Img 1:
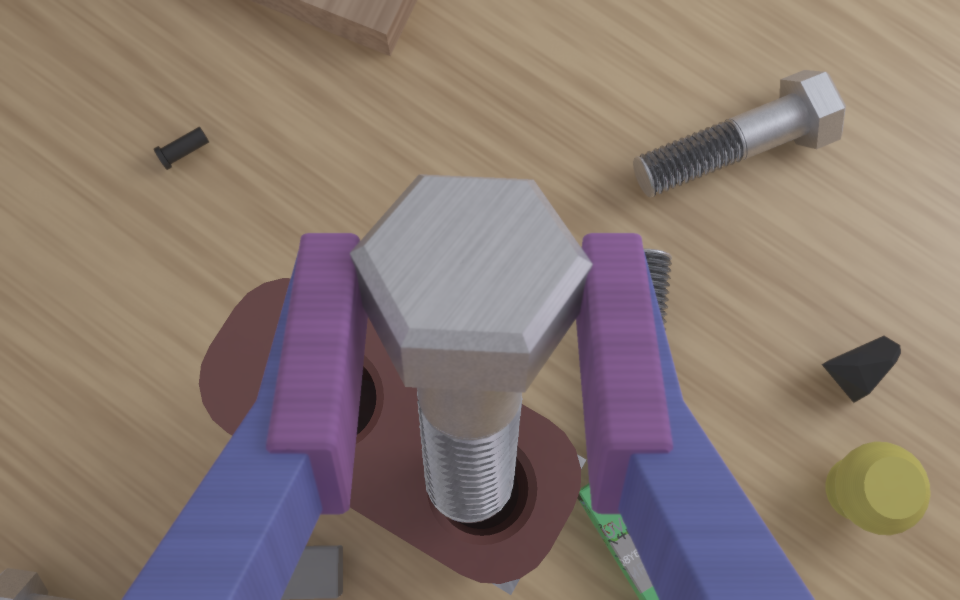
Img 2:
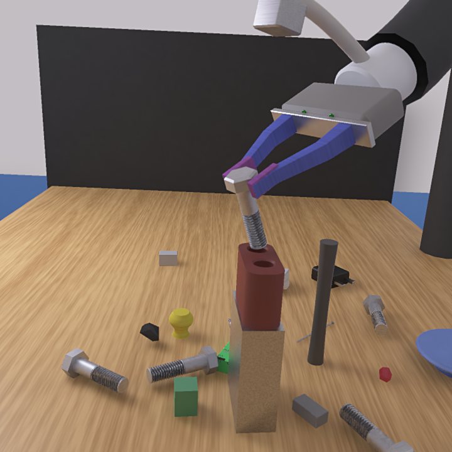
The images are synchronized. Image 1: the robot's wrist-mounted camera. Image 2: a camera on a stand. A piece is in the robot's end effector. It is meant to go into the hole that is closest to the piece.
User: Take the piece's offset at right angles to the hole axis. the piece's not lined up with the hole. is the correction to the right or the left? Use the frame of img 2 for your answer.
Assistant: to the left
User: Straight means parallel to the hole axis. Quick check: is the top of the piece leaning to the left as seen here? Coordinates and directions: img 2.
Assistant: Yes.
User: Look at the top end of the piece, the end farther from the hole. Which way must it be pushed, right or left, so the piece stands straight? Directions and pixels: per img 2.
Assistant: Right
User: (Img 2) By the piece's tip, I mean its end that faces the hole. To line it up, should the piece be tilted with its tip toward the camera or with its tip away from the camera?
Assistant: Tilt it 13° with its tip toward the camera.
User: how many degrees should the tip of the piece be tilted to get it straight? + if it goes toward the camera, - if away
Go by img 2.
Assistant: +13°
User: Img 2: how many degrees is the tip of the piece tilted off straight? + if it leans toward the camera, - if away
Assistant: -13°
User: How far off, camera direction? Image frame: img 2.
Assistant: 2 mm too close to the camera.
